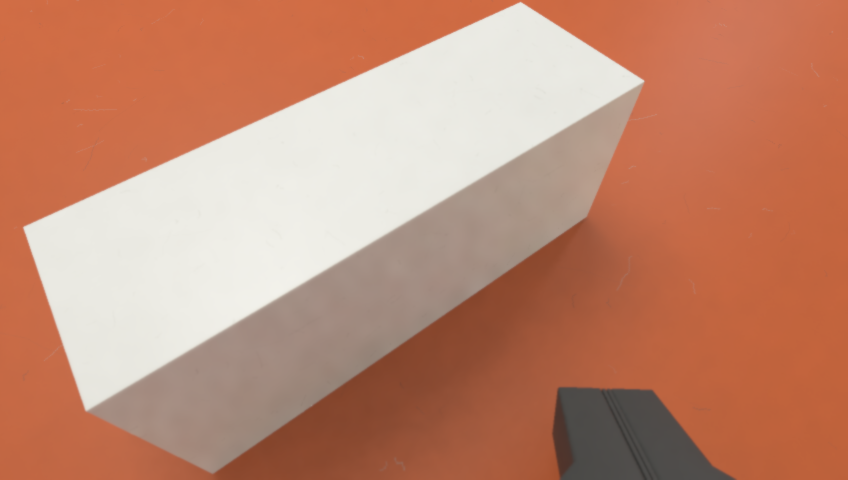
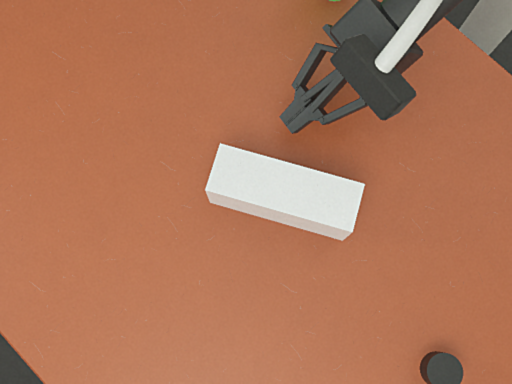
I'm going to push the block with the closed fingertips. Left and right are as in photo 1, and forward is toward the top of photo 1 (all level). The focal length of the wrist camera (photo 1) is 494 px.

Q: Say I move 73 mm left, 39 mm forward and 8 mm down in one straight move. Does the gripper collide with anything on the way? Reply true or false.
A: true

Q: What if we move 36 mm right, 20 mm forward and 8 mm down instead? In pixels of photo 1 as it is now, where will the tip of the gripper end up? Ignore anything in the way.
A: (711, 343)
